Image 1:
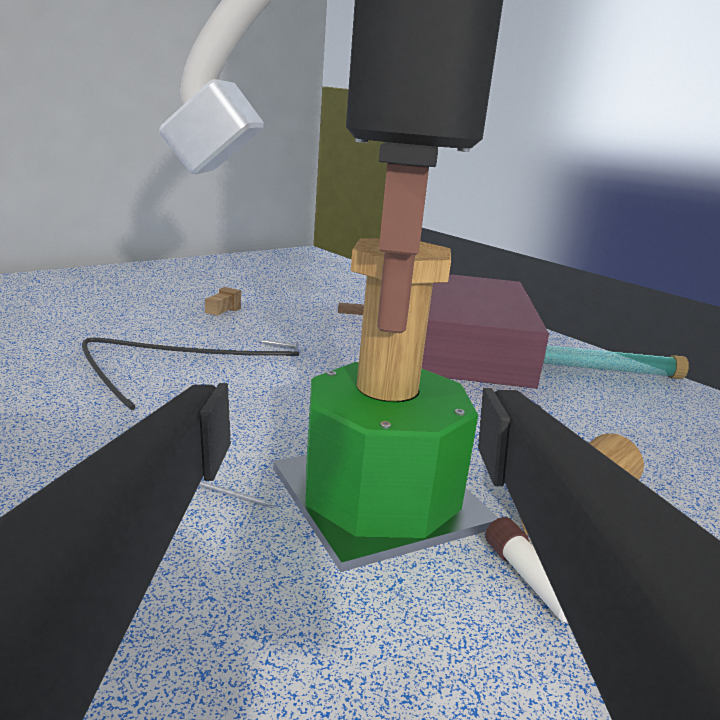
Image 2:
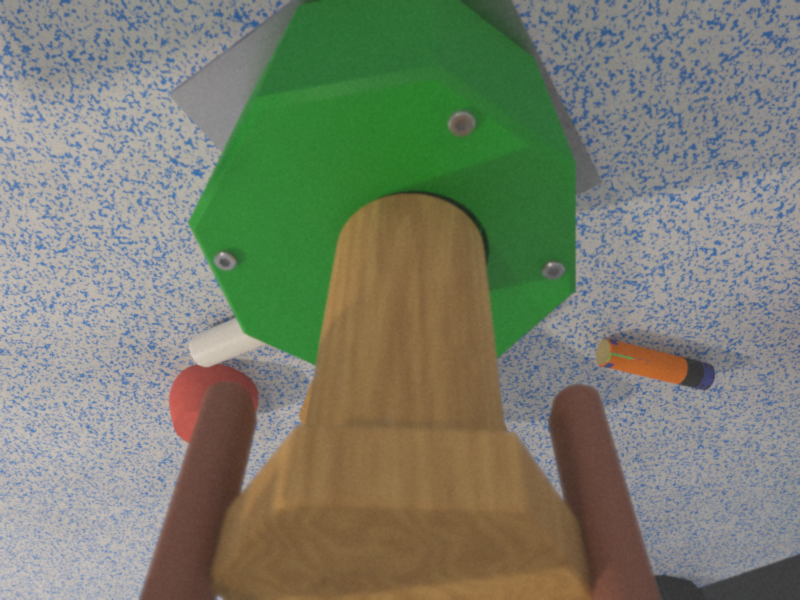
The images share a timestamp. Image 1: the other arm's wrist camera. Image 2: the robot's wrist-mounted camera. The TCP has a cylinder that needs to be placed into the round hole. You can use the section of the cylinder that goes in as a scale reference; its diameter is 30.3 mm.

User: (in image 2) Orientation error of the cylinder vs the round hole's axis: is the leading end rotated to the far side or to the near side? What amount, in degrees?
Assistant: 0°
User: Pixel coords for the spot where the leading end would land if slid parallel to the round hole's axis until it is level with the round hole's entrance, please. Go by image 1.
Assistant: (387, 388)
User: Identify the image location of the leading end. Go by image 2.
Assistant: (410, 256)
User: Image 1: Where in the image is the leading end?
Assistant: (387, 386)
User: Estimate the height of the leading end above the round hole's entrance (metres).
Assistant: 0.0012 m
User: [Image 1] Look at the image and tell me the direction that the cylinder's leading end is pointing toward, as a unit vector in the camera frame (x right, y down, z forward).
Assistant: [-0.08, 0.92, 0.39]
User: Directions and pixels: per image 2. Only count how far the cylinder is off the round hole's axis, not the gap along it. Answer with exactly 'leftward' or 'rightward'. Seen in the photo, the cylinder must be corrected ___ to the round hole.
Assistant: rightward
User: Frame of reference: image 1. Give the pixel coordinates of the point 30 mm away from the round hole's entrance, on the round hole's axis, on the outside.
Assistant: (394, 330)
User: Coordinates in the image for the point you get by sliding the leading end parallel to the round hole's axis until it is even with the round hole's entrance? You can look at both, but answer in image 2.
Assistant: (410, 253)
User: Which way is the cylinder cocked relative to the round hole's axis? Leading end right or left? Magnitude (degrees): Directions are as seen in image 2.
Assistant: right, 1°
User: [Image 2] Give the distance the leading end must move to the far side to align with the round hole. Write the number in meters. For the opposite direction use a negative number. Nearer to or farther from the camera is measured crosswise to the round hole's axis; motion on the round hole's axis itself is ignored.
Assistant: 0.0004
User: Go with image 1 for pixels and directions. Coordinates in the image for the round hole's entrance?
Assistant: (388, 388)
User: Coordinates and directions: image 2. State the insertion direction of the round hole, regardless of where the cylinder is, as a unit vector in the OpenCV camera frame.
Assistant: [0.01, -0.66, 0.75]
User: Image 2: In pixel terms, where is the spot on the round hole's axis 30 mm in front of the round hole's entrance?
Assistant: (414, 361)
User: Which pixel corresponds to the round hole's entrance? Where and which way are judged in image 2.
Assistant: (414, 255)
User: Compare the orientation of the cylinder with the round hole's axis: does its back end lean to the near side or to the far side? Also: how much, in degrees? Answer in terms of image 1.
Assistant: near side, 1°
